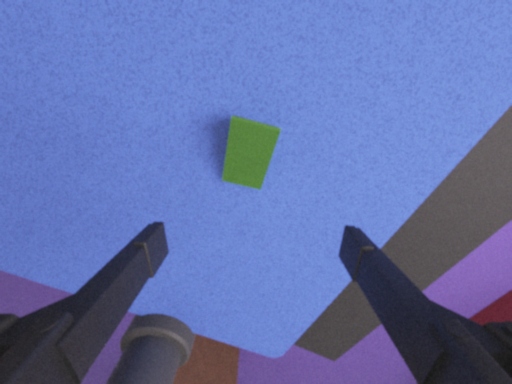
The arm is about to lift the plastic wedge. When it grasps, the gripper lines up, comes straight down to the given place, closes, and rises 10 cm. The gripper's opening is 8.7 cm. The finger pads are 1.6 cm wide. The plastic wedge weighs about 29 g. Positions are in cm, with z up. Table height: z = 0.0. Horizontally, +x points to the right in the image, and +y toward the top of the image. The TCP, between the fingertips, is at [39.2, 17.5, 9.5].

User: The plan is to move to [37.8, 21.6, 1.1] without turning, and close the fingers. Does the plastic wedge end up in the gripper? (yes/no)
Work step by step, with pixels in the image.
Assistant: Open fingertips: [184, 135] and [291, 137]
Their height above the table: 1.1 cm
Way in: clear.
The fingers overlap it by 1.4 cm from their tips.
Width at the pads: 3.7 cm
Once gripped, the pads press on it head-on.
Weight: about 29 g
Center of mass: [250, 147], 1.0 cm horizontally from the middle of where it's gripped
The pads can hold that.
Answer: yes
